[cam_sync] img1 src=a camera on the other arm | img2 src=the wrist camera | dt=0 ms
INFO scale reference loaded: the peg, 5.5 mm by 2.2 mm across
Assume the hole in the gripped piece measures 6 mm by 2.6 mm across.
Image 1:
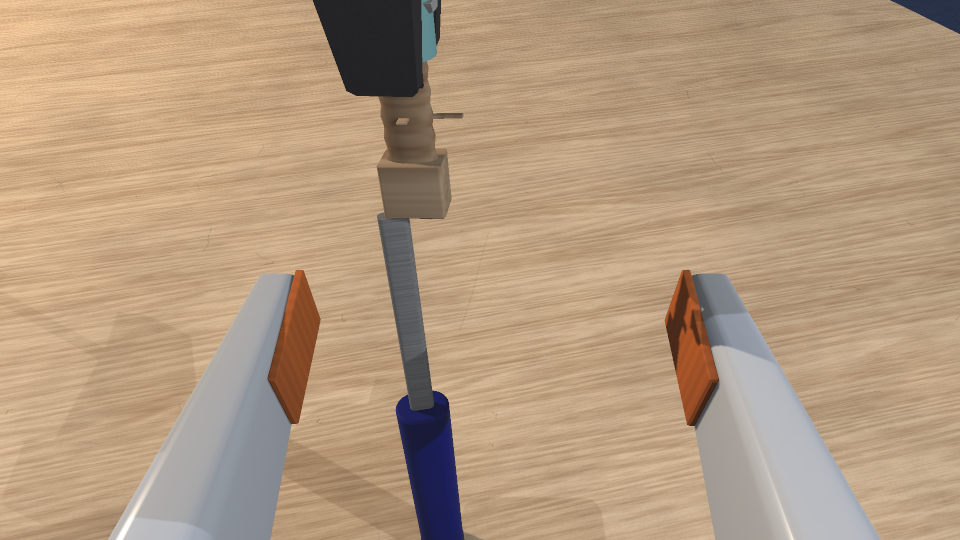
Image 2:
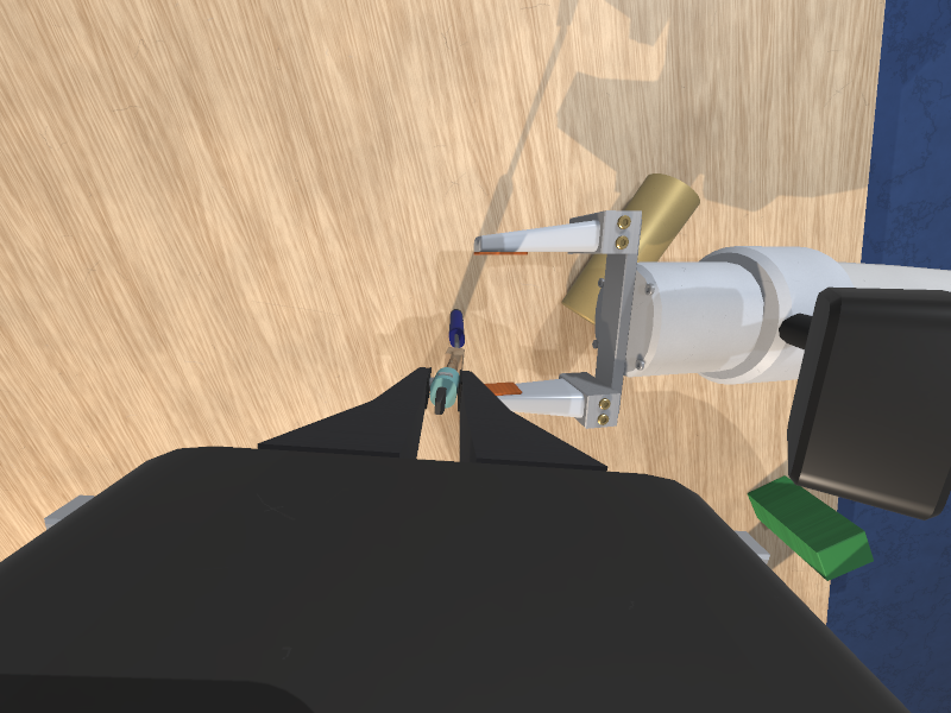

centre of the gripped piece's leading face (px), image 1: (419, 209)
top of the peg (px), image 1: (392, 215)
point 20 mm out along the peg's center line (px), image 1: (376, 110)
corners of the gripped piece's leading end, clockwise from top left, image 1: (394, 198), (452, 199), (445, 219), (384, 219)
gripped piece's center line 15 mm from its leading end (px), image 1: (408, 127)
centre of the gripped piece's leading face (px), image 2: (455, 359)
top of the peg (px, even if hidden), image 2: (457, 368)
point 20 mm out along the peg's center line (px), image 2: (457, 384)
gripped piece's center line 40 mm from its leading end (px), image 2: (441, 396)
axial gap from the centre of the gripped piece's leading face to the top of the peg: 0.07 cm
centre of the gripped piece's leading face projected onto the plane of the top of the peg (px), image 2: (455, 358)
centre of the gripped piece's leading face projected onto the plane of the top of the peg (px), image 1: (419, 212)

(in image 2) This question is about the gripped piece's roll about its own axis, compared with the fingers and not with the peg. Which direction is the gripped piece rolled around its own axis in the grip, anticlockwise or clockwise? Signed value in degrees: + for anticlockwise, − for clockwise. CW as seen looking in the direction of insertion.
+0.1

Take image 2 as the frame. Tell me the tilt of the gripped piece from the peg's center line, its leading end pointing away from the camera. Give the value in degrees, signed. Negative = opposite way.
-1.6

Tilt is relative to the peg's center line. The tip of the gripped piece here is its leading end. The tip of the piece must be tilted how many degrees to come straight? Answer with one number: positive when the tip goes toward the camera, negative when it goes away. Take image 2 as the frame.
-1.6°

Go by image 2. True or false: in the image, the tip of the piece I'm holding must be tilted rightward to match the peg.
False

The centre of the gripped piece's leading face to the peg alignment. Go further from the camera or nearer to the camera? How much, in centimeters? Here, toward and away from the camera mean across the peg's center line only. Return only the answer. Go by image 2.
further, 0.46 cm

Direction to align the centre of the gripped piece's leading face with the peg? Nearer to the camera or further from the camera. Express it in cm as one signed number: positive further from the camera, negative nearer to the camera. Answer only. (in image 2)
+0.46

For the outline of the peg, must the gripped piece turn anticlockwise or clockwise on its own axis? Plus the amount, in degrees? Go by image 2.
anticlockwise, 15.4°

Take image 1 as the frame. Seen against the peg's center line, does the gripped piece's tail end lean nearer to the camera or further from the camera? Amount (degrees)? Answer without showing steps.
further, 6.7°

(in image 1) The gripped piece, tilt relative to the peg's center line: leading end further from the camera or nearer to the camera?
nearer
